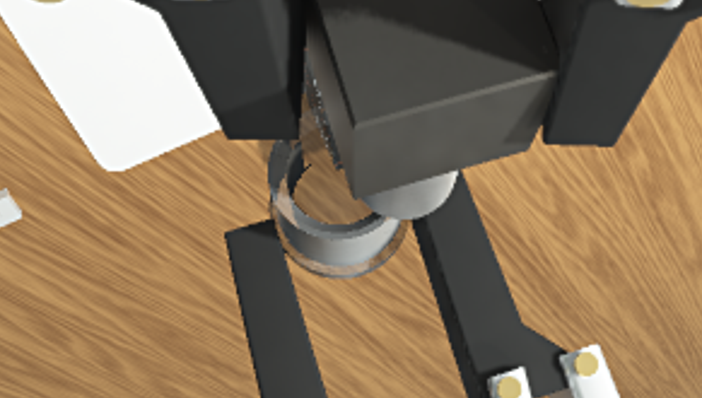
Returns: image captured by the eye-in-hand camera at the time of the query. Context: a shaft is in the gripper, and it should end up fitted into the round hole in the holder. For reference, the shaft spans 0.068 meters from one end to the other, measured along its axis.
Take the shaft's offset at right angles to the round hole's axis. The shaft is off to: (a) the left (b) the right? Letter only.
b
